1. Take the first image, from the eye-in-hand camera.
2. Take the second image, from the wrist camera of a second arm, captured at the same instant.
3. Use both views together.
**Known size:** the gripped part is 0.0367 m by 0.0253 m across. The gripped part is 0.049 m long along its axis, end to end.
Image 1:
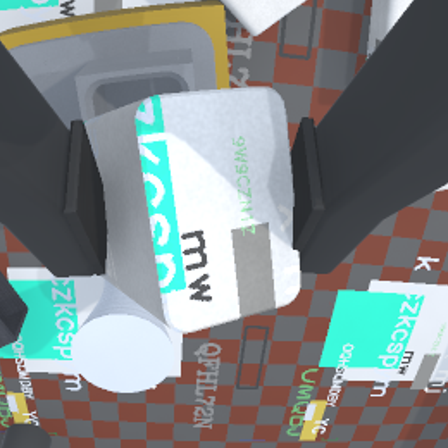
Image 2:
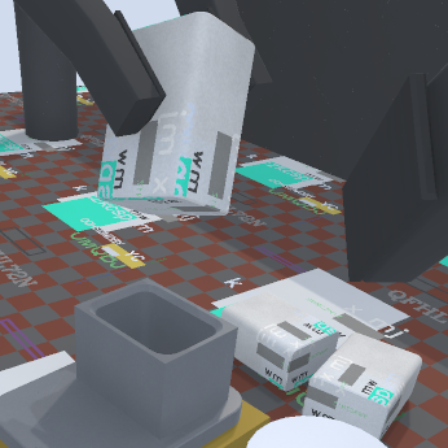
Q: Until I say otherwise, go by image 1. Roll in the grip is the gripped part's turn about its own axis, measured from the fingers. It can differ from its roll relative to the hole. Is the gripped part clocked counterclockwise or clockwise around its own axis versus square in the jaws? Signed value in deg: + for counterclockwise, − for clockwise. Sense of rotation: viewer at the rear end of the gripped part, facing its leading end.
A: 7
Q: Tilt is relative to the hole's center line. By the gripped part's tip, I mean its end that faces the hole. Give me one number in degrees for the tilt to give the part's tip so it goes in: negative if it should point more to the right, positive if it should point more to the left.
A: -18°
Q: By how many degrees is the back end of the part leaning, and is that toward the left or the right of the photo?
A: 18°, toward the right.
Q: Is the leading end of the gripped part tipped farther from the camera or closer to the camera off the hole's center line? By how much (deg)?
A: farther, 25°
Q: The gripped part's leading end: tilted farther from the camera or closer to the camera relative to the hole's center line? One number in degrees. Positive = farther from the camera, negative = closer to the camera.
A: 25
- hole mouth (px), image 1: (142, 141)
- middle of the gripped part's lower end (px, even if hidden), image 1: (130, 192)
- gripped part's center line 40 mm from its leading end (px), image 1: (202, 203)
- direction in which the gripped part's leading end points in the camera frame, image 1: [-0.40, -0.30, 0.86]
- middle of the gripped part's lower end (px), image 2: (161, 206)
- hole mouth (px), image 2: (155, 316)
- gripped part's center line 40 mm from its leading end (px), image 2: (181, 72)
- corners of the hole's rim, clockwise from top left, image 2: (89, 306), (146, 284), (222, 326), (165, 354)
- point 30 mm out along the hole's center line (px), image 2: (159, 233)
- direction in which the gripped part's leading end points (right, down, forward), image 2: [-0.15, 0.98, 0.09]
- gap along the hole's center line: 39 mm
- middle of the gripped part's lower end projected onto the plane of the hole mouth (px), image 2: (154, 316)
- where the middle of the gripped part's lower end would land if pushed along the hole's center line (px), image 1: (141, 142)
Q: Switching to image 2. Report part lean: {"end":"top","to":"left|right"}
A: {"end":"top","to":"right"}
